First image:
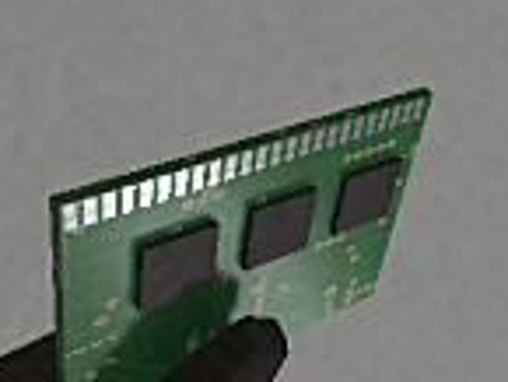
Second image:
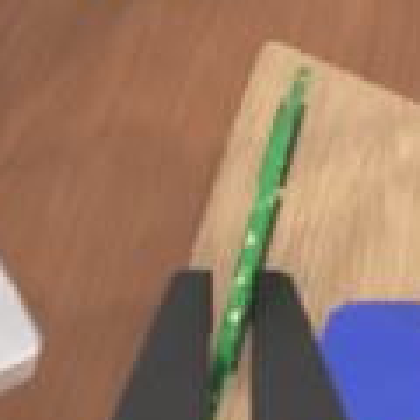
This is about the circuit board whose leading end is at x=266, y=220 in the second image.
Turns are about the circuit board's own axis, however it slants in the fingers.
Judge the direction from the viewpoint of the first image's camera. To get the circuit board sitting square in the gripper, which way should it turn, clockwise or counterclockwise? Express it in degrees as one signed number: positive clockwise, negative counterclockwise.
12.8
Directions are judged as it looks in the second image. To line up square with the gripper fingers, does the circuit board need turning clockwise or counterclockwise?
counterclockwise
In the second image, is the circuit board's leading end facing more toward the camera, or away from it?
away
